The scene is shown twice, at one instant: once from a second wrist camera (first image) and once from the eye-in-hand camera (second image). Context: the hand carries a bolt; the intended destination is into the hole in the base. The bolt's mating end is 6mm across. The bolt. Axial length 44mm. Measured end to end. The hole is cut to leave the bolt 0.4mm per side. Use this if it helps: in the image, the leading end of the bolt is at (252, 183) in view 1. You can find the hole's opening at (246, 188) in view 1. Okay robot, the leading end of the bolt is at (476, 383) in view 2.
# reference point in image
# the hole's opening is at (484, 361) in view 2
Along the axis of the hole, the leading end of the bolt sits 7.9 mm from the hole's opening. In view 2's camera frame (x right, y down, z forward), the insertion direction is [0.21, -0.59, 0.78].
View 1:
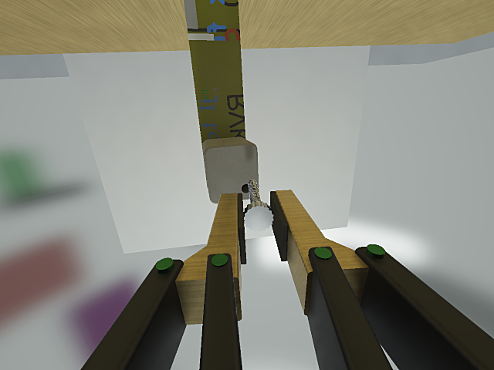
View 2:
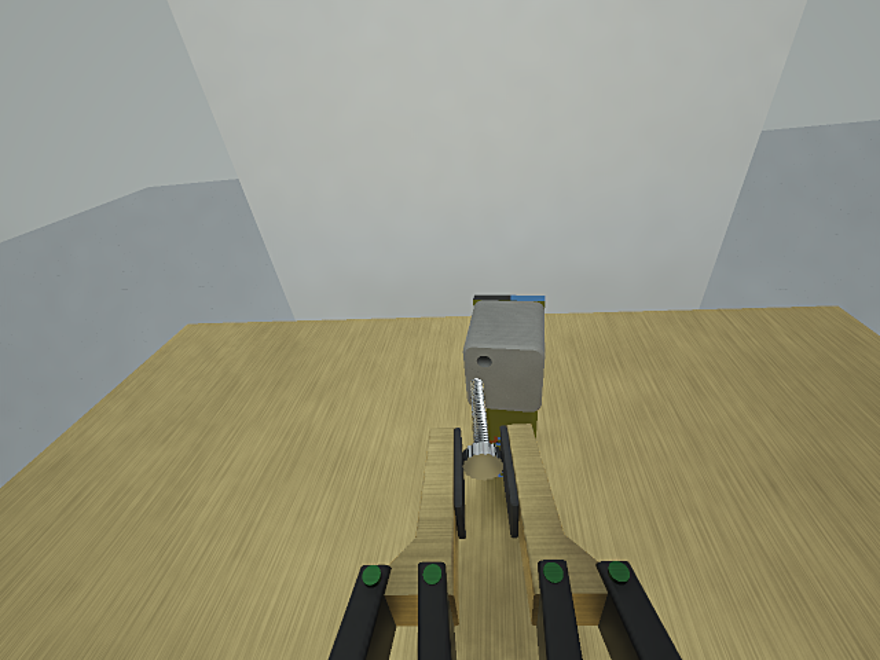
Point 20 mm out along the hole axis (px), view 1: (253, 199)
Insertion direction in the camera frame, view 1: [-0.23, -0.32, 0.92]
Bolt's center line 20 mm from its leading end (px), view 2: (479, 416)
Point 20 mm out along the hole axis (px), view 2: (478, 393)
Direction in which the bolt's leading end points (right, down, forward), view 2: [0.03, -0.54, 0.84]
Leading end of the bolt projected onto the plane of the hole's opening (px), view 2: (478, 371)
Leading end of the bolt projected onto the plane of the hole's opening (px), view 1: (249, 179)

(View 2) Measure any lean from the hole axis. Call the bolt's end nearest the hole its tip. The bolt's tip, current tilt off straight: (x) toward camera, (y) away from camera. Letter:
y

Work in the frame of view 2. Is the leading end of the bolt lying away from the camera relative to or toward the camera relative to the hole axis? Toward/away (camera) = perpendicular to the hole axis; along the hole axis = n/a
Away

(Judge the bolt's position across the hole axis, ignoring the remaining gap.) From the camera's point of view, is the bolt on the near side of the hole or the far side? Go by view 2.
The far side.

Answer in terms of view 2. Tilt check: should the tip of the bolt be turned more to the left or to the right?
right

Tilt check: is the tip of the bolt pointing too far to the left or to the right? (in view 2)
left

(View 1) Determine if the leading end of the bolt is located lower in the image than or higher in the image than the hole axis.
Higher

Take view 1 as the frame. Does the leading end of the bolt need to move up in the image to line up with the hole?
No
